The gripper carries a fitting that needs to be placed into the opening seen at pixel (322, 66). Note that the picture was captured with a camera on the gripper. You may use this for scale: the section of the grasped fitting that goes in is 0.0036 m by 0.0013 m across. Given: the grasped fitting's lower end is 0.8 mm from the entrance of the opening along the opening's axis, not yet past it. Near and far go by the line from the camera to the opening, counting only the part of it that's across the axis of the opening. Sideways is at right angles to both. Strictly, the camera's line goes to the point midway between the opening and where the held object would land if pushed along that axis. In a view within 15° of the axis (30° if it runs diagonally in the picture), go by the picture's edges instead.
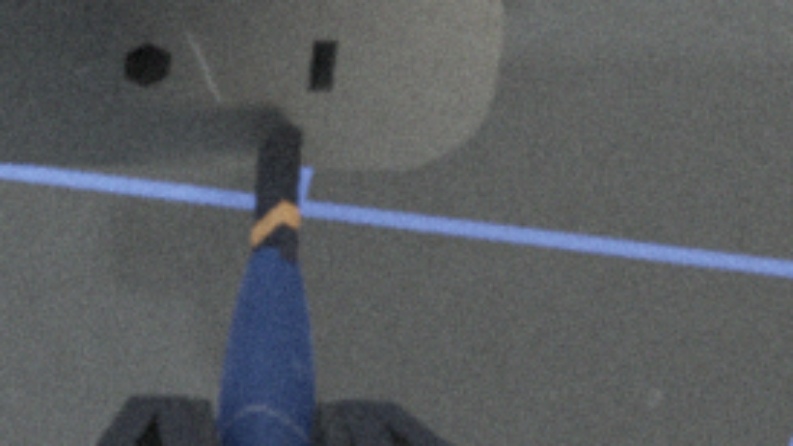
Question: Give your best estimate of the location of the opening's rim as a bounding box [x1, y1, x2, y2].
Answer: [308, 42, 337, 91]

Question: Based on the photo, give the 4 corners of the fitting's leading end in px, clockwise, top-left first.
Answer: (257, 148), (286, 121), (302, 128), (272, 155)

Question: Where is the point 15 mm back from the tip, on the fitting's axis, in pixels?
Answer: (271, 306)

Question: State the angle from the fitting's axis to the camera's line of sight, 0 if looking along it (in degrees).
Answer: 48 degrees

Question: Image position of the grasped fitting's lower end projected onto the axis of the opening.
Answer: (324, 72)

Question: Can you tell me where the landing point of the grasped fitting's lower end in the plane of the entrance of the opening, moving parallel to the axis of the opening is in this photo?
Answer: (277, 133)

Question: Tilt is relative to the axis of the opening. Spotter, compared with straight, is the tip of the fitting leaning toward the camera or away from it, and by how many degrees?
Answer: Toward the camera, 14°

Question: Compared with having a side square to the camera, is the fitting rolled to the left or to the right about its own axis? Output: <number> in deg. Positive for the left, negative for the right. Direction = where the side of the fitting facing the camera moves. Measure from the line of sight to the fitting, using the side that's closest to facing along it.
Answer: -33

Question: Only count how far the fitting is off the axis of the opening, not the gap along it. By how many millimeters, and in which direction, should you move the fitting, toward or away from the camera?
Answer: 3.9 mm toward the camera

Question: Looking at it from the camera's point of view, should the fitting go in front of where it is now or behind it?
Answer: front

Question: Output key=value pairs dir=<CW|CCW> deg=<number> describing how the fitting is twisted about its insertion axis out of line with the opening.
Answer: dir=CW deg=28

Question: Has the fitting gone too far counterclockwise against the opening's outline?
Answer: No
